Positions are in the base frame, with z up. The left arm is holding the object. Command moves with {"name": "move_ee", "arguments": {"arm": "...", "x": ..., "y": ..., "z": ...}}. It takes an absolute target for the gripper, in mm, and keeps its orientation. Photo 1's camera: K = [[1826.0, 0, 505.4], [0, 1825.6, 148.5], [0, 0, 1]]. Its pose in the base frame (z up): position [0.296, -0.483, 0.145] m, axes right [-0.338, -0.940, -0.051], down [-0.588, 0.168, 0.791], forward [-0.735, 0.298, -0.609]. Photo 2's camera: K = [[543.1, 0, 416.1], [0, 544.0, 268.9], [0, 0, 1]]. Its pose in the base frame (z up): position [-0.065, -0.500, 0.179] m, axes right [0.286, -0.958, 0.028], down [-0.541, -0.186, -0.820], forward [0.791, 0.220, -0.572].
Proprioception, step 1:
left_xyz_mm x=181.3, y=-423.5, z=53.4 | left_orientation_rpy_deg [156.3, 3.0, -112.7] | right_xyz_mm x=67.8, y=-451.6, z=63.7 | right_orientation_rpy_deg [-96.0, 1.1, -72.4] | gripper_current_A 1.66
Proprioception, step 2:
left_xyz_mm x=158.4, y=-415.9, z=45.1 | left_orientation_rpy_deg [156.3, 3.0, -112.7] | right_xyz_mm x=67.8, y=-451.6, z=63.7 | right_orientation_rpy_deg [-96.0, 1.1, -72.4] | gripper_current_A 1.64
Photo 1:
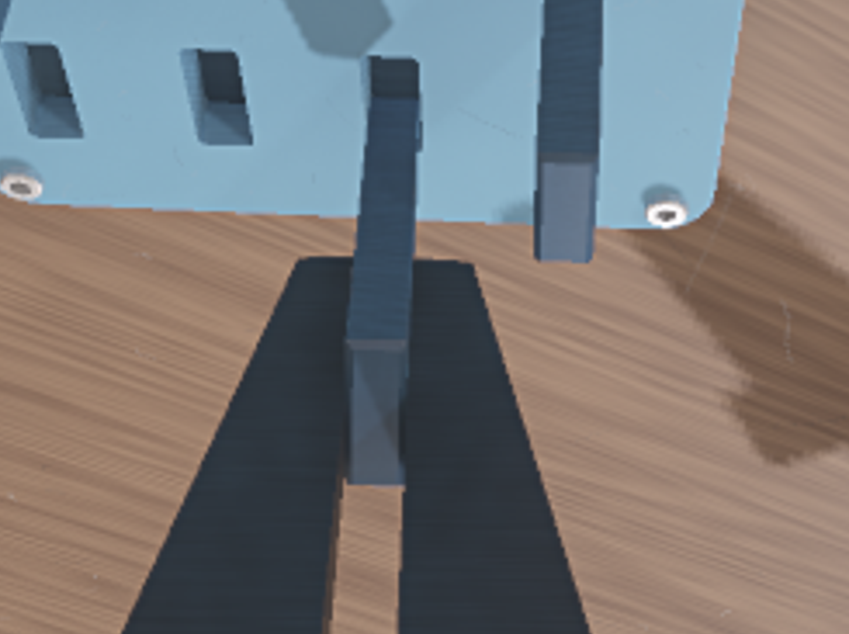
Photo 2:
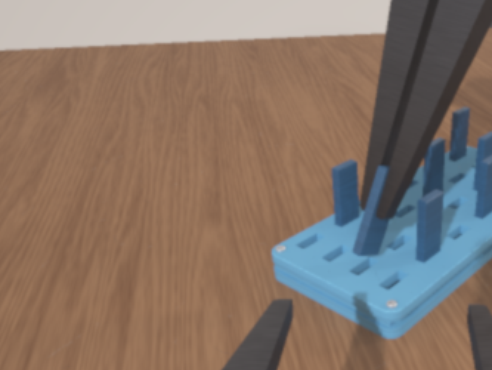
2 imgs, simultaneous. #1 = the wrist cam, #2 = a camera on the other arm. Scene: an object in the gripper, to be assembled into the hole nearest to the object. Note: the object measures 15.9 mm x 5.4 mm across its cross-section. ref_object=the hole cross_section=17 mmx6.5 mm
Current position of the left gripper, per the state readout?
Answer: x=158.4, y=-415.9, z=45.1
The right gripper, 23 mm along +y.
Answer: {"name": "move_ee", "arguments": {"arm": "right", "x": 67.8, "y": -428.6, "z": 63.7}}
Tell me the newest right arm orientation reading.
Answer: [-96.0, 1.1, -72.4]
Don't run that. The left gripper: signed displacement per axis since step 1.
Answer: x=-22.9, y=7.6, z=-8.3
